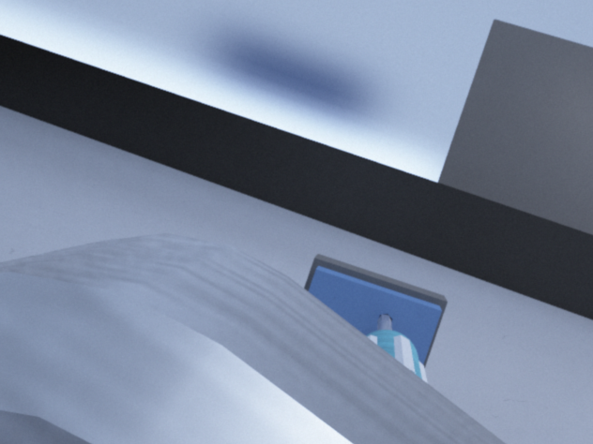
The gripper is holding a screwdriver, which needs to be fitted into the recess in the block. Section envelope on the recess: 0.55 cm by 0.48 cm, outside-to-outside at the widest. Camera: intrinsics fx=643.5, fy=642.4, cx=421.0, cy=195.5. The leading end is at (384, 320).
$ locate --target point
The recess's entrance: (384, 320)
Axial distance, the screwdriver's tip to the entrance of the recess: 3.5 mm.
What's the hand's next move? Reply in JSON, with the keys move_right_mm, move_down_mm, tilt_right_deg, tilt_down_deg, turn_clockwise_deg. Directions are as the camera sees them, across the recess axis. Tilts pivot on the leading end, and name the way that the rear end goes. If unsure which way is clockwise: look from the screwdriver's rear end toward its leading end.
{"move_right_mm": 0.2, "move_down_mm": 0.9, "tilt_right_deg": 0, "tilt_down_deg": 0, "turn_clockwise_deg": -19}
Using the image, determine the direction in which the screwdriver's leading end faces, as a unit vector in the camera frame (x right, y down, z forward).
[-0.06, -0.03, 1.00]
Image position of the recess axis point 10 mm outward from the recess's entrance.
(385, 327)
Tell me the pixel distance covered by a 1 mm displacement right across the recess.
2.8
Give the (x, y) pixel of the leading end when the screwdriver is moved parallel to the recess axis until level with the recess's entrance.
(384, 318)
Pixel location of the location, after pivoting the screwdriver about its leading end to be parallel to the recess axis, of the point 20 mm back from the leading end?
(384, 334)
